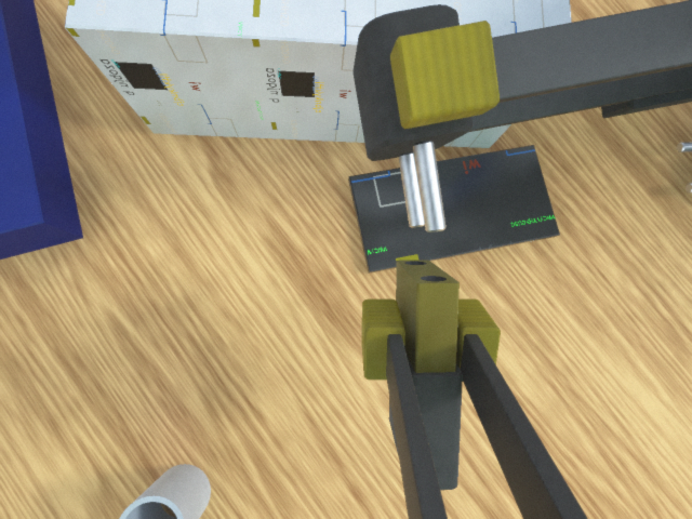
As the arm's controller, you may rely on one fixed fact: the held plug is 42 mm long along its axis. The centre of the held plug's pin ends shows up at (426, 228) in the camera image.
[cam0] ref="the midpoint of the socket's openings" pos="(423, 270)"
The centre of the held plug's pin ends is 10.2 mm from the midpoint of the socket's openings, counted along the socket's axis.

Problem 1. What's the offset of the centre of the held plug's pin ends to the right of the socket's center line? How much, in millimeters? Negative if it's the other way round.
0.3

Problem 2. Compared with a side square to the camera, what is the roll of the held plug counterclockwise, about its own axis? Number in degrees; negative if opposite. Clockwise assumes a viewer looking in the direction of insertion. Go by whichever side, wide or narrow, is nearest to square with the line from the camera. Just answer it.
12

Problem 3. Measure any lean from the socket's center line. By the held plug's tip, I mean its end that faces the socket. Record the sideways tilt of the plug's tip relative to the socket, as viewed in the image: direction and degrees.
Right, 10°

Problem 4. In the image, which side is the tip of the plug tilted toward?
Right

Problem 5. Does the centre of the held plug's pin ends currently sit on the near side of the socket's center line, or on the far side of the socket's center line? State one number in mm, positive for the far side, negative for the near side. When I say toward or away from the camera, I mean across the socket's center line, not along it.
-0.1

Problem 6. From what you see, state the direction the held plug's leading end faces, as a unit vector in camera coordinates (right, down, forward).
[0.18, 0.97, 0.14]

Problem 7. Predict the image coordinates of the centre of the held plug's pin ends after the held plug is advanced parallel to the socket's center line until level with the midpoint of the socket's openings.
(425, 270)

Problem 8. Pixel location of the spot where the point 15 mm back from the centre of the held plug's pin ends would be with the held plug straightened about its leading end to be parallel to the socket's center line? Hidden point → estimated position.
(427, 164)

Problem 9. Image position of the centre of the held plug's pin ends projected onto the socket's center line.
(424, 228)
